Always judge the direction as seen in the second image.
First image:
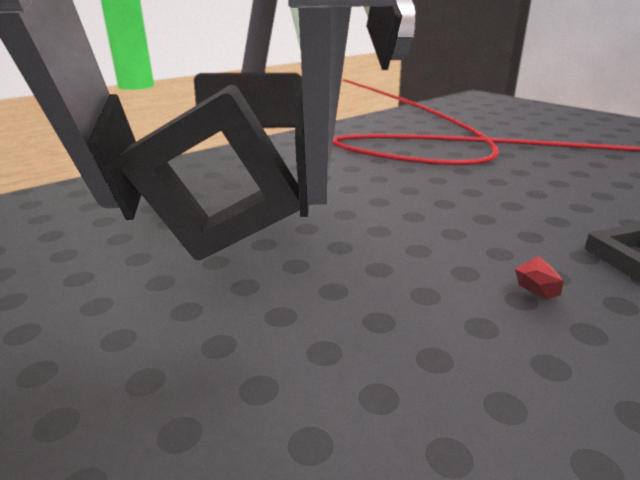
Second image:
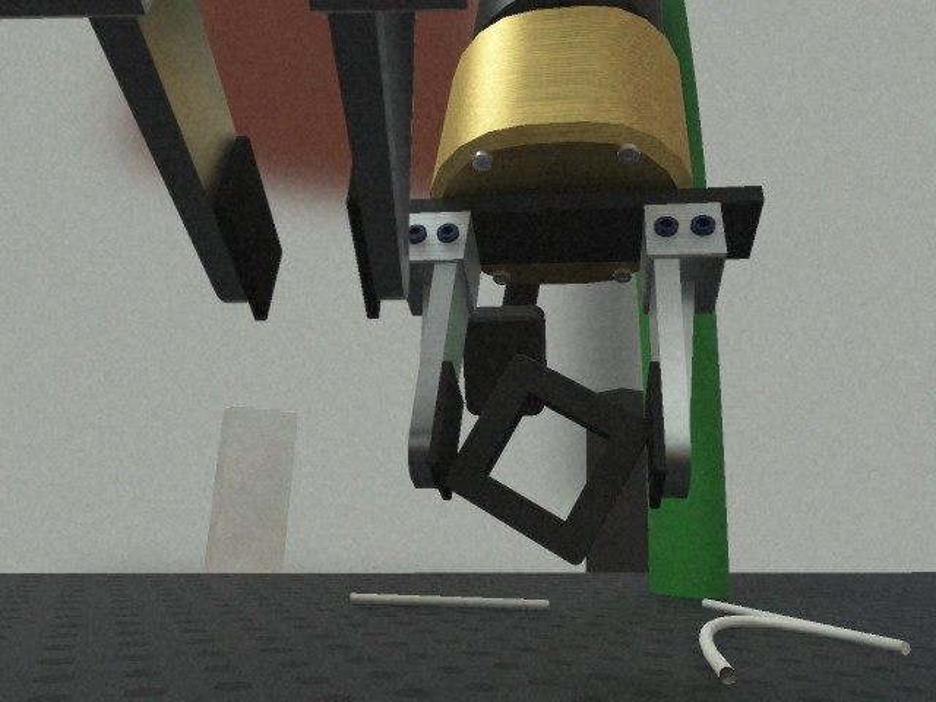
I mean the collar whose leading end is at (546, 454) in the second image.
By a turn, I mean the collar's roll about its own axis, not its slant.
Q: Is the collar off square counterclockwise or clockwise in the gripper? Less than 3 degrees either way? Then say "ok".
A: Clockwise

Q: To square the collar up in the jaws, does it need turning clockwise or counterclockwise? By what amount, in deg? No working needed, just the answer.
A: 28 degrees counterclockwise
